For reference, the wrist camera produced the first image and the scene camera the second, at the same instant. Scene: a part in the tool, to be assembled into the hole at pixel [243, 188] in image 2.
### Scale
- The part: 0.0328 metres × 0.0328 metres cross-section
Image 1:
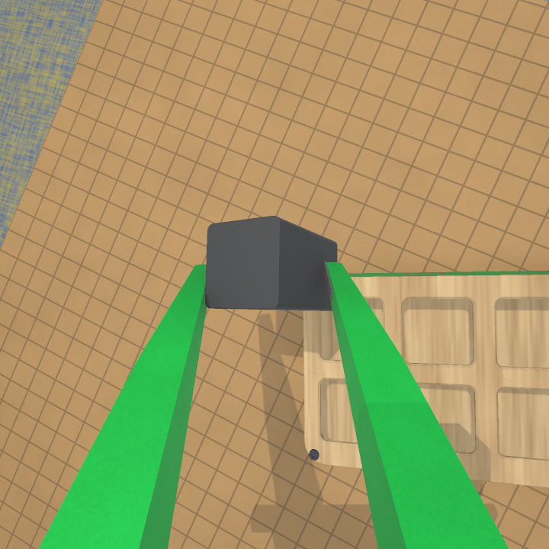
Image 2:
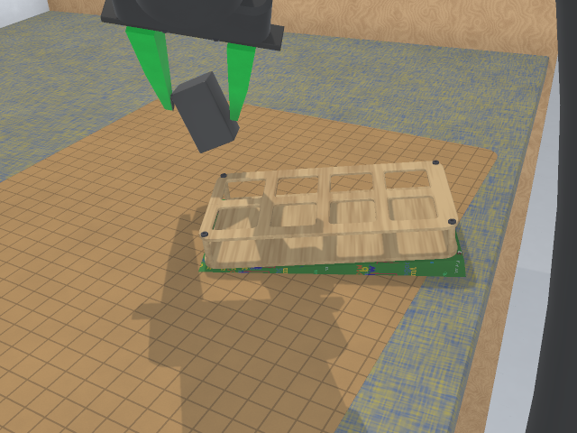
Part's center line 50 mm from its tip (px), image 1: x=246, y=265
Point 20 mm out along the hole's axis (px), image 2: x=240, y=167
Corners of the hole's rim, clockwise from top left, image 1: x=318, y=298, x=382, y=298, x=383, y=362, x=319, y=360
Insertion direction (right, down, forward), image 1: [0.23, 0.03, 0.97]
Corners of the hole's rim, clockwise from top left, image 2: x=226, y=179, x=266, y=177, x=261, y=197, x=220, y=199
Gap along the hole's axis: 31.9 mm
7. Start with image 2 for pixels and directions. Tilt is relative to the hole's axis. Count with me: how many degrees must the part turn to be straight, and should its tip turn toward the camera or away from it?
8 degrees, away from the camera.
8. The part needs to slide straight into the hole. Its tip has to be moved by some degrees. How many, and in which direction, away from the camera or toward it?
8 degrees, away from the camera.
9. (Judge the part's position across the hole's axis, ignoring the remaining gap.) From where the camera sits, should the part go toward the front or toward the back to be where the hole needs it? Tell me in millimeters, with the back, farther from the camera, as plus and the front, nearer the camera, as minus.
-32.6 mm
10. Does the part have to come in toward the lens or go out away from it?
in
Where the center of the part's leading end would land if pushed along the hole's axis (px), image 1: x=314, y=277
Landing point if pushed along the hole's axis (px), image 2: x=226, y=173
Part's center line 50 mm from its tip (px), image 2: x=193, y=87
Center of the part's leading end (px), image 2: x=220, y=140
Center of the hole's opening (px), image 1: x=350, y=330
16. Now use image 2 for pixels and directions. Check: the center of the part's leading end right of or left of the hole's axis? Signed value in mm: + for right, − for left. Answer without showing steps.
-12.8
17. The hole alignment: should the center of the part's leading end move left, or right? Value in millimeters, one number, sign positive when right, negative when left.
12.8
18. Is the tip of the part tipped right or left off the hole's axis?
Right
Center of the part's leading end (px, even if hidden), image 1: x=305, y=276
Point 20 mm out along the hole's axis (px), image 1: x=348, y=334
